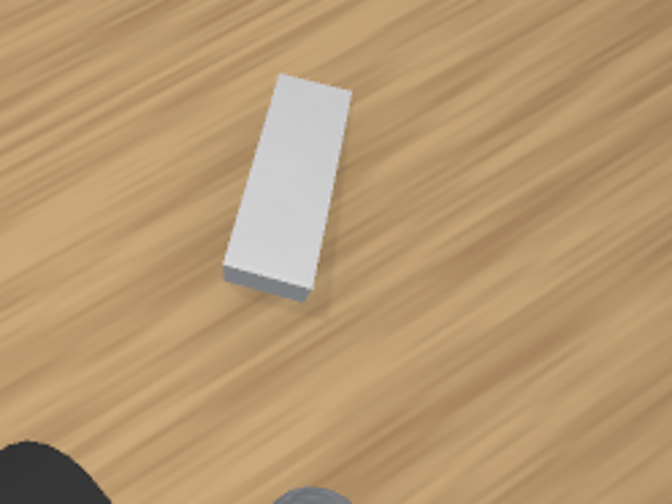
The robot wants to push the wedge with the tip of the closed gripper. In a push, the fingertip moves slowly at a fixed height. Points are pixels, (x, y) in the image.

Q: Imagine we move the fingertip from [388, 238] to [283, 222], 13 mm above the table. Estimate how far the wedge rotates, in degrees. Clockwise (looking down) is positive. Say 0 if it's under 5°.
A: 39

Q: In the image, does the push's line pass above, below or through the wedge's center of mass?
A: Below it

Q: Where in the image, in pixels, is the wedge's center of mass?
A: [285, 204]

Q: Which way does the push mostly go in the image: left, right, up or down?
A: left
